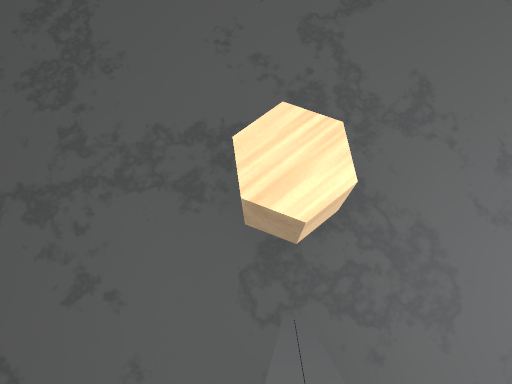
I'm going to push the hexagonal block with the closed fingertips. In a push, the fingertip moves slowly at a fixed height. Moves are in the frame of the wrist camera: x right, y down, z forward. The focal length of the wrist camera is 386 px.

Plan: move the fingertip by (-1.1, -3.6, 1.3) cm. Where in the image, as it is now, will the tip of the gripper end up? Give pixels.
(257, 206)

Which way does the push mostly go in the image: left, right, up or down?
up

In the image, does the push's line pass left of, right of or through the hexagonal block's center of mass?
Left of it

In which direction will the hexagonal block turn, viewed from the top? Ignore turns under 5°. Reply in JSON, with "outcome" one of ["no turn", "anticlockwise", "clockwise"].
{"outcome": "clockwise"}

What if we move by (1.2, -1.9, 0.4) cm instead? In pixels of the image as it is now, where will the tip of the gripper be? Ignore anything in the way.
(332, 264)

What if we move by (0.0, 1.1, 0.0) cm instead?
(293, 368)
